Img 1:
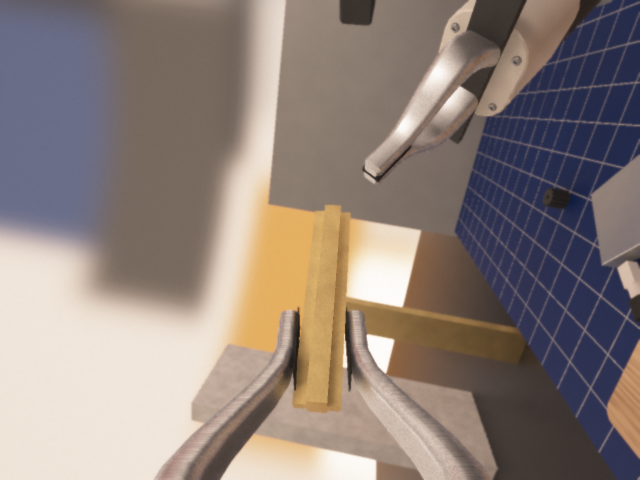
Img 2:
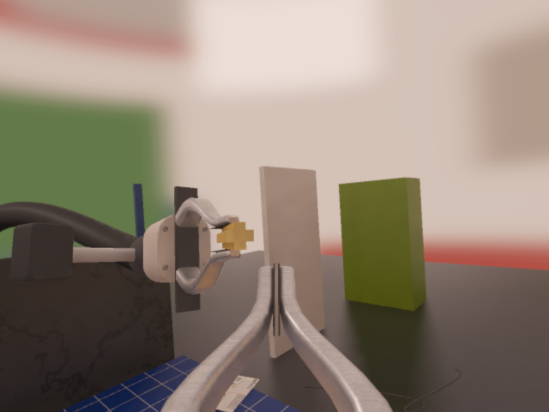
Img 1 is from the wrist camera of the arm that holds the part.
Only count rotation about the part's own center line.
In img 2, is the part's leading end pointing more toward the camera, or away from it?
toward

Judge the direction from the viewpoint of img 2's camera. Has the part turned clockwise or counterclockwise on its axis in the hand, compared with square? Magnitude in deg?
clockwise, 0.5°

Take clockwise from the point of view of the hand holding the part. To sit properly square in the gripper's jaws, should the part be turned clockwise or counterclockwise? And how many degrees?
clockwise, 0.5°
